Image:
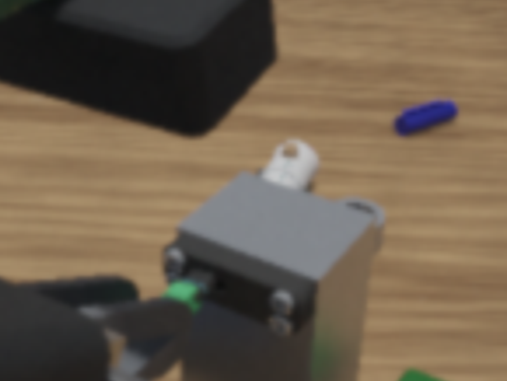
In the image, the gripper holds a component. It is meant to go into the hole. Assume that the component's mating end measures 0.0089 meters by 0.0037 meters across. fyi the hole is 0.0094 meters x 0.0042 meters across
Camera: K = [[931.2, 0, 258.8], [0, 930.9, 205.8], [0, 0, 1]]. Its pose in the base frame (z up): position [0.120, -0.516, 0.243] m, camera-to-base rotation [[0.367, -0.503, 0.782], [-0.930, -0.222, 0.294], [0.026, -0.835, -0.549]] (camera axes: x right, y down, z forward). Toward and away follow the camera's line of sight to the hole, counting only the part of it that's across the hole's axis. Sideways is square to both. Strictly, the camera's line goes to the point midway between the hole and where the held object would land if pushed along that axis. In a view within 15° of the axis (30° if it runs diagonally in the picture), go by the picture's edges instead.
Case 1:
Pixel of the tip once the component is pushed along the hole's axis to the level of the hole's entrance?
(206, 274)
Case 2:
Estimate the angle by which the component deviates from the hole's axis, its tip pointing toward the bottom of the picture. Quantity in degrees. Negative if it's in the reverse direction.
-2.9
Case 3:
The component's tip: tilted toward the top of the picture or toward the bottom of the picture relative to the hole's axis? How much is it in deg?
2.9° up
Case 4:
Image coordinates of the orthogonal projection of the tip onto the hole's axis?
(209, 285)
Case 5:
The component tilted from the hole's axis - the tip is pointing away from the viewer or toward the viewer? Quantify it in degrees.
Hard to tell from this view: probably between 23.0° toward and 11.0° away. A closer look or another angle would help.
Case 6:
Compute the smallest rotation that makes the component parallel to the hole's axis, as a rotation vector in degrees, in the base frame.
[1, 9, 3]
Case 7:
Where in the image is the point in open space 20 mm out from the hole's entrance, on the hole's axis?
(170, 321)
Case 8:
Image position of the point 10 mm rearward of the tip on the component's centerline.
(183, 298)
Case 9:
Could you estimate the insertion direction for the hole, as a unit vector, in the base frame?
[0.99, -0.16, 0.00]
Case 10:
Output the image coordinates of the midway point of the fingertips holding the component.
(156, 321)
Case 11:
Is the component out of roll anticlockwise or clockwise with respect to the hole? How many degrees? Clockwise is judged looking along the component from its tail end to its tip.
Can't tell exactly from this view: somewhere between 20.0° clockwise and 20.0° anticlockwise. A closer look or another angle would help.
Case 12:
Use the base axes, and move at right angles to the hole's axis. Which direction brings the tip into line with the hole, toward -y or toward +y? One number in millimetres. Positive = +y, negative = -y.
-1.6
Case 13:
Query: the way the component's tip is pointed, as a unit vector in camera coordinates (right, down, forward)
[0.55, -0.57, 0.61]
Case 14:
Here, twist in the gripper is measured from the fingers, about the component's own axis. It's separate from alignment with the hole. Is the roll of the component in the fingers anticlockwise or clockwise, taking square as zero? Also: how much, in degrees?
Hard to tell from this view: somewhere between 7.0° anticlockwise and 47.0° anticlockwise. A closer look or another angle would help.
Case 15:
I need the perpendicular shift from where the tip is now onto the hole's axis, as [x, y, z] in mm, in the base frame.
[-0.3, -1.6, -2.4]
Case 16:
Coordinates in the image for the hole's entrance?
(211, 283)
